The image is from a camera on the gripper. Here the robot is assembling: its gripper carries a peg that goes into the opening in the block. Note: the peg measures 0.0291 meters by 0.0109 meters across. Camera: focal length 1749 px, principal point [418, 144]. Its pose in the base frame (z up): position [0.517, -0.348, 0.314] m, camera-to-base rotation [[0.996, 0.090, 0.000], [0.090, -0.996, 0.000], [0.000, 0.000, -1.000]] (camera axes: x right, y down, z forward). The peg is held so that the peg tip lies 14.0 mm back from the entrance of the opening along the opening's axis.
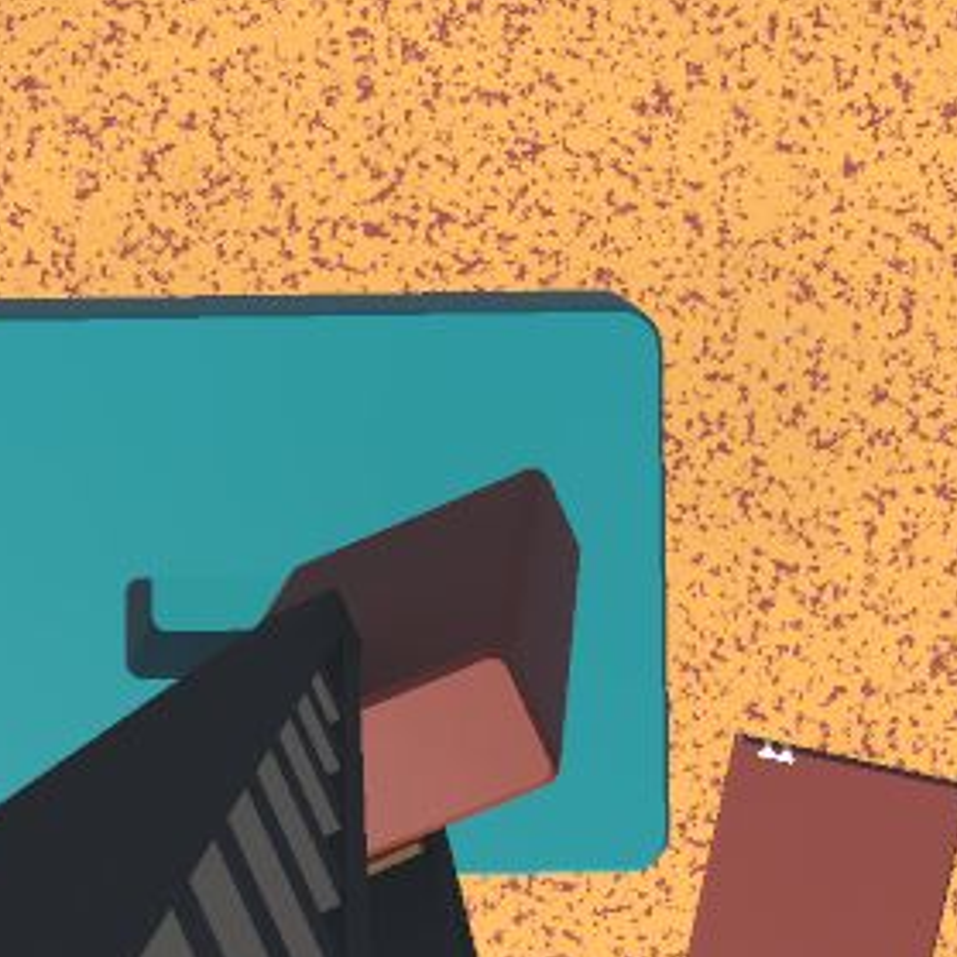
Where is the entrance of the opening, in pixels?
[259, 626]

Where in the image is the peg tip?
[434, 564]

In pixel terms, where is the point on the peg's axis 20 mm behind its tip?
[409, 630]

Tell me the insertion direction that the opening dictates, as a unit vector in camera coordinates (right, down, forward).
[0.00, 0.00, 1.00]

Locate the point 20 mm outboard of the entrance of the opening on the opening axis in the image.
[240, 682]

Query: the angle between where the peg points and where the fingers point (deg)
8

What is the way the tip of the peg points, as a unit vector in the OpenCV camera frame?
[0.12, -0.06, 0.99]

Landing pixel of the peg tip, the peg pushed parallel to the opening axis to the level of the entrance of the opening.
[433, 533]

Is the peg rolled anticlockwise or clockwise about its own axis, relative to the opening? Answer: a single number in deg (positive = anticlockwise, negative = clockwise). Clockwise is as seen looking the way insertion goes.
24

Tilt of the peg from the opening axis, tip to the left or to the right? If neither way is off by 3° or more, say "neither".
right

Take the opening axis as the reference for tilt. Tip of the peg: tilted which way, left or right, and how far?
7° to the right

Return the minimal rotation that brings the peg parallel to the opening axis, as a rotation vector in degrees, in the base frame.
[-4, 7, 0]

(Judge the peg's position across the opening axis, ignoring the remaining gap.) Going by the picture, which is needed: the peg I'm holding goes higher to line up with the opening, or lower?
lower

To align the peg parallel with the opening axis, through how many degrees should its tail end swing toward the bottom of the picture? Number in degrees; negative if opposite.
-3

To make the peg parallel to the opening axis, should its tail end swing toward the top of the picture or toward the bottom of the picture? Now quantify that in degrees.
3° up

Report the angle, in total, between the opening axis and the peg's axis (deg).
8

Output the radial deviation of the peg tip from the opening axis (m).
0.0217
